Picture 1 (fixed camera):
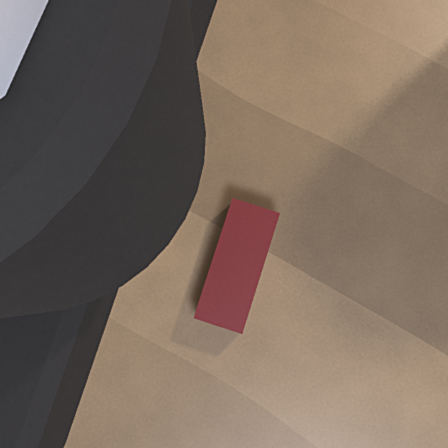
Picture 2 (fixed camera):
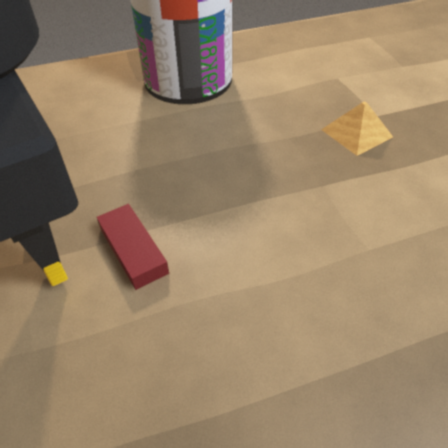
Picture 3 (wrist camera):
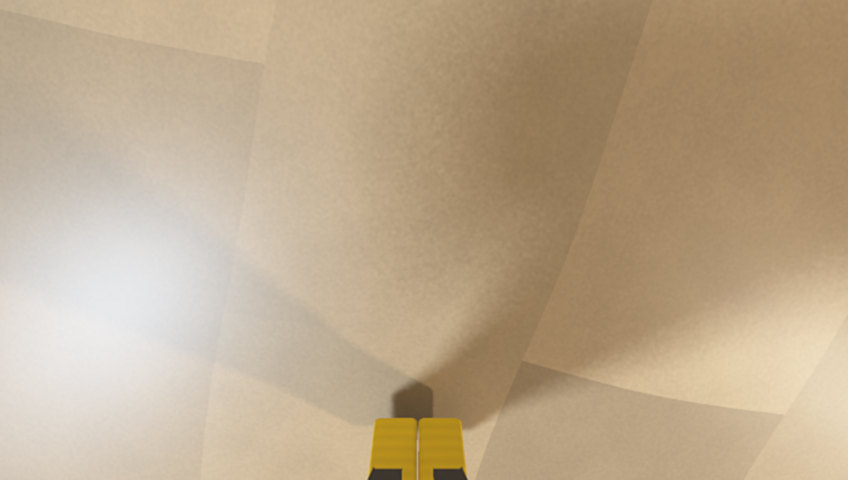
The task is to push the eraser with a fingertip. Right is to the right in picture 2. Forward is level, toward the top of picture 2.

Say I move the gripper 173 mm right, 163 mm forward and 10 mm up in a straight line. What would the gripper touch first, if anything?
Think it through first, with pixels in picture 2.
Path of the gripper's tip: (55, 272) to (331, 87)
Height above the table: 4 mm to 14 mm
After 28 mm, a finger hits the eraser at (100, 224).
Answer: The eraser
